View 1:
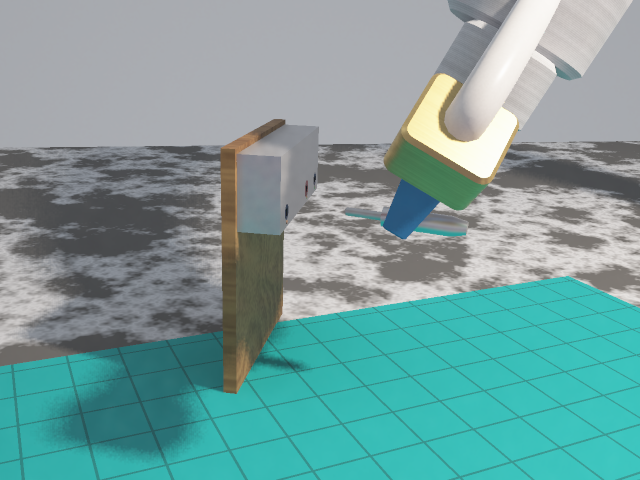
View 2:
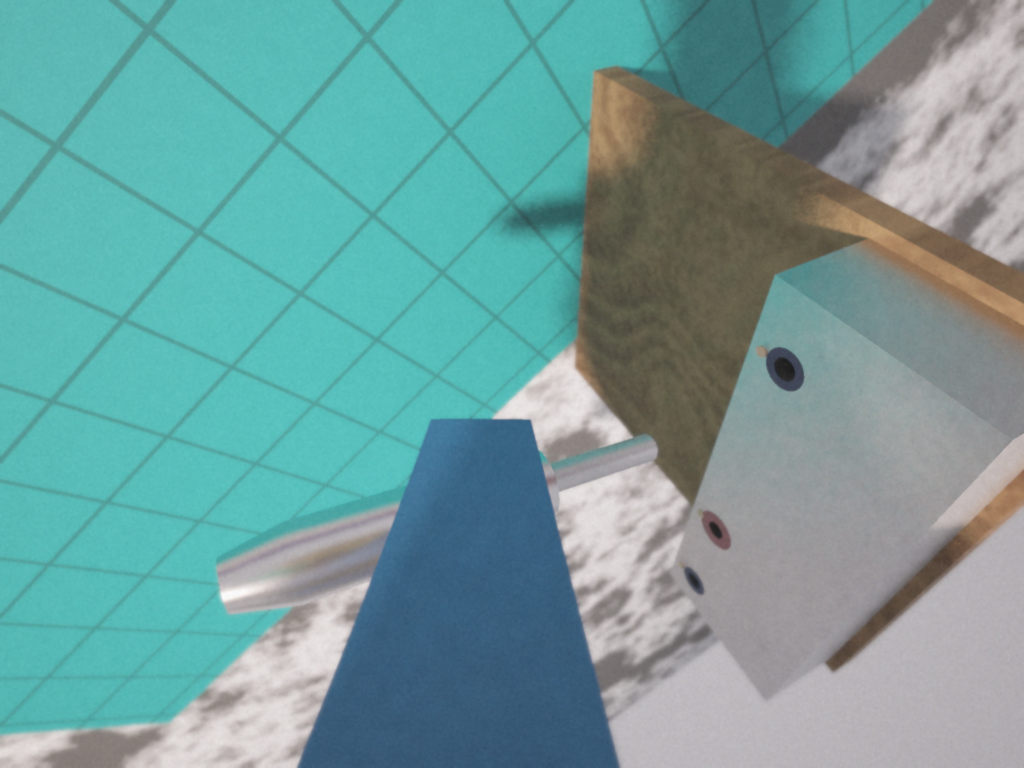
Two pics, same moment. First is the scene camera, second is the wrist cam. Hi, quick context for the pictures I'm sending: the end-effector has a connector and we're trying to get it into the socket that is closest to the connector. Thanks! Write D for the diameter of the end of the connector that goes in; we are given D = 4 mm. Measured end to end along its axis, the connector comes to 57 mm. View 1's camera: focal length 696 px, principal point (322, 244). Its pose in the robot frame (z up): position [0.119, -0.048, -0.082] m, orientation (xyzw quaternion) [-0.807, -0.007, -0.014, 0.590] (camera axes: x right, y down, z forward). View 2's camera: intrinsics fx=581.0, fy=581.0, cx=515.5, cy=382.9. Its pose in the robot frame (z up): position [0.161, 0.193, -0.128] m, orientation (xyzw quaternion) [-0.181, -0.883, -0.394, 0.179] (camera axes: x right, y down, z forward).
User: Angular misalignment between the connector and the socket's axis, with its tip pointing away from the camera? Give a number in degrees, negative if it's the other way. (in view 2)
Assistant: +7
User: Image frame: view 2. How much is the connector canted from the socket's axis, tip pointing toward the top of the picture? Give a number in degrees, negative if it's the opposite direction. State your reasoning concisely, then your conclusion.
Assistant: Tip at (651, 446)
50 mm back along its center line: (287, 564)
If it were straight, that would be at (305, 607)
The difference has a component of 45.3 px toward the top of the picture
At about 8.88 px/mm, that's 45.3 / 8.88 = 5.1 mm
Its back end leans asin(5.1 / 50) = 6° that way, so its tip points toward the bottom of the picture
=> -6
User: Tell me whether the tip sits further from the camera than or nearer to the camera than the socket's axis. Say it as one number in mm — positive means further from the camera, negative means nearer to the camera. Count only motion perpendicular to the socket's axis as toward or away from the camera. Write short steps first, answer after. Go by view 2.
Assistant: View 2: tip at (651, 446), socket at (784, 369)
View 1: tip at (345, 211), socket at (286, 211)
Let g be the gap along the axis, d the offset away from view 2's camera, and s the offset downward in view 2
s ≈ 2.2 mm
In view 2 it looks 20.4 mm out along the axis: 0.76 g + 0.65 d - 0.01 s = 20.4
In view 1 it looks 27.3 mm out along the axis: 0.98 g + 0.19 d + 0.05 s = 27.3
Solving: g = 28.0 mm, d = -1.3 mm
=> -1.3
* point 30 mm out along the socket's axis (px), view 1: (349, 216)
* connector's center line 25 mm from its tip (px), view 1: (397, 218)
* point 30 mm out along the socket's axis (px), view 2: (630, 439)
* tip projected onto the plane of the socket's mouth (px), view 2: (796, 379)
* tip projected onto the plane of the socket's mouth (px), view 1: (286, 206)
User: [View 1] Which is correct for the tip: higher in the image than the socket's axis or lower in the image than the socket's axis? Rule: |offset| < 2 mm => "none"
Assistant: higher
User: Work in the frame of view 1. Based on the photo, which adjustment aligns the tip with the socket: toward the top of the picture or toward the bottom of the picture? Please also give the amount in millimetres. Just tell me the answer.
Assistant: 2.4 mm down
